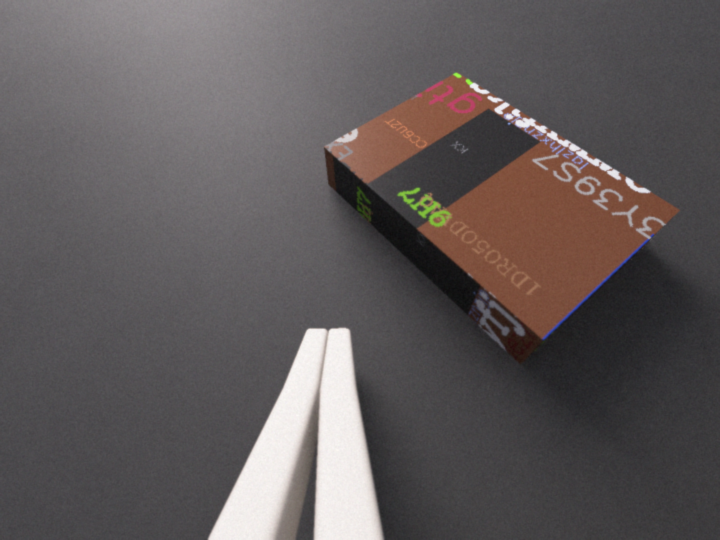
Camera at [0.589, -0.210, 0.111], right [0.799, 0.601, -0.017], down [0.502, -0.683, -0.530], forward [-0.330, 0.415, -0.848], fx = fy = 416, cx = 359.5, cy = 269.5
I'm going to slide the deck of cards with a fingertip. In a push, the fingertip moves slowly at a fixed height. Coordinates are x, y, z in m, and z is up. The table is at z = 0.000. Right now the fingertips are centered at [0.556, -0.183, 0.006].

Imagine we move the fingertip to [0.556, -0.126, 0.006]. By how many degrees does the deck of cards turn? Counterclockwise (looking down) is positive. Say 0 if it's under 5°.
-8

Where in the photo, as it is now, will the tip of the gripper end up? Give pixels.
[438, 214]

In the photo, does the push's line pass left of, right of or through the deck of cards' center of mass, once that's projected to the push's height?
Left of it
